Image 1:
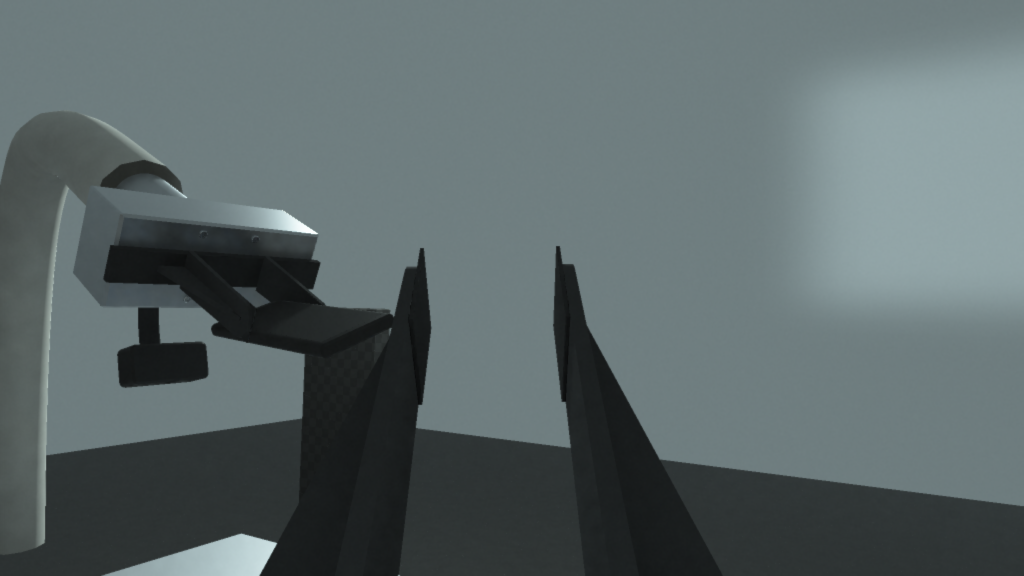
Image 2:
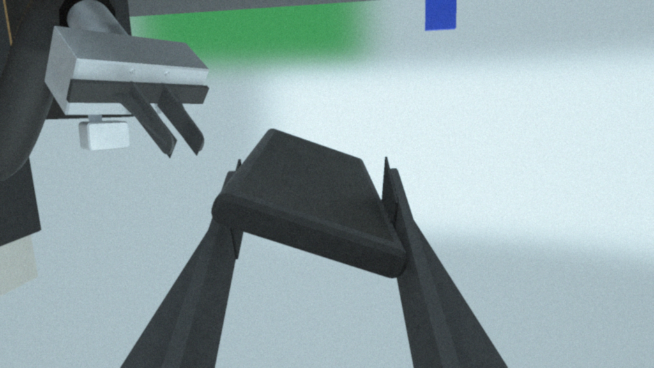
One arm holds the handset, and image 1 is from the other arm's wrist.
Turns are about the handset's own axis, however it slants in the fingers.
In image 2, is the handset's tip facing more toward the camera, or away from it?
away

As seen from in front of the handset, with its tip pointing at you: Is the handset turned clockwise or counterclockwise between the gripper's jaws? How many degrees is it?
20° counterclockwise
